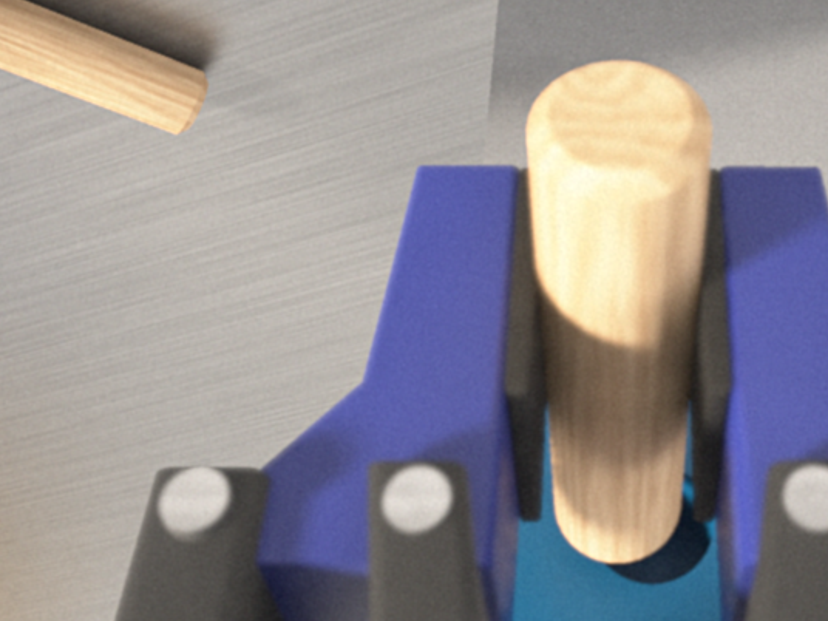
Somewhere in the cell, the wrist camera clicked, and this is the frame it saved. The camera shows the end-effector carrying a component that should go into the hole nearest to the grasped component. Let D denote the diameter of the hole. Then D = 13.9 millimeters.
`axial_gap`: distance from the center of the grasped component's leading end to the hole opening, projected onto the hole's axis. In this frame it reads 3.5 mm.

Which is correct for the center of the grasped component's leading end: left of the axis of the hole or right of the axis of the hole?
left
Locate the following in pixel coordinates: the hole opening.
(651, 521)
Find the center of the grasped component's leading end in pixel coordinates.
(617, 506)
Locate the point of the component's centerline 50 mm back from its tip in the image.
(619, 241)
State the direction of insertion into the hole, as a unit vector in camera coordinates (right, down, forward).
[-0.02, 0.67, 0.74]
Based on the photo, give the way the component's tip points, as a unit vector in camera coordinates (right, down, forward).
[-0.02, 0.67, 0.74]
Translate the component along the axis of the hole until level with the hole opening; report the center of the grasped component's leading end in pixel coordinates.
(617, 520)
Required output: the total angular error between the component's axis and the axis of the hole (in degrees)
0°
